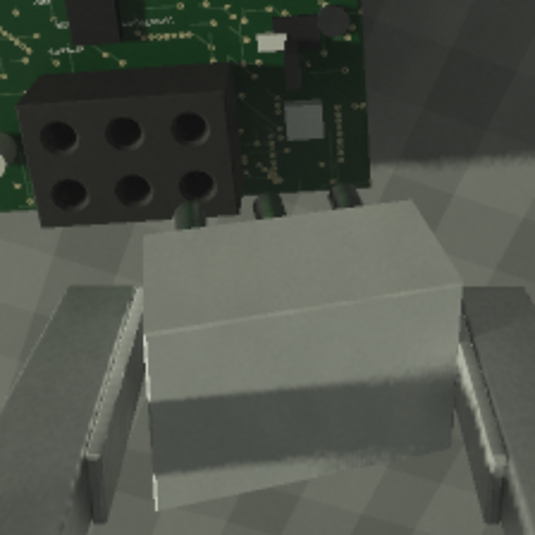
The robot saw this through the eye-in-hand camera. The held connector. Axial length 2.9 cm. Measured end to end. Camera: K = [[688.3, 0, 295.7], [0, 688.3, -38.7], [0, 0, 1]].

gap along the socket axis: 0.020 m

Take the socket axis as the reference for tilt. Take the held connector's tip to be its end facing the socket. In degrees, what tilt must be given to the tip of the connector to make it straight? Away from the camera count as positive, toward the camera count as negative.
-4°

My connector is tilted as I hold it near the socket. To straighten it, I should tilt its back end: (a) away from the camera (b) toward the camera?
a

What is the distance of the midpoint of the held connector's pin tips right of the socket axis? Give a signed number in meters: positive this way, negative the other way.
+0.026

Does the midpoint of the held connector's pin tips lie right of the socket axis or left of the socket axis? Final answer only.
right

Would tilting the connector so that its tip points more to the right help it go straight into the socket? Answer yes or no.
yes

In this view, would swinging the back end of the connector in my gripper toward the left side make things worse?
No

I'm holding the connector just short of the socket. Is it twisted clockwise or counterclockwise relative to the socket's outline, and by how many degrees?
Clockwise, 4 degrees.
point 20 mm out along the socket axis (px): (99, 234)
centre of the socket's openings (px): (129, 162)
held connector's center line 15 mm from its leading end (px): (286, 307)
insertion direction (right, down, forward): [0.00, -0.28, 0.96]
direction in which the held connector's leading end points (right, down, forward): [-0.21, -0.25, 0.94]

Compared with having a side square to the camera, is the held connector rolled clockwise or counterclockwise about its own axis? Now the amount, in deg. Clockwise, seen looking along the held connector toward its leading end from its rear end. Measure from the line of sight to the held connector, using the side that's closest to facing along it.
12 deg clockwise
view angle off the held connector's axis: 38 deg
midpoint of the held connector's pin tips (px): (268, 238)
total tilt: 12 deg
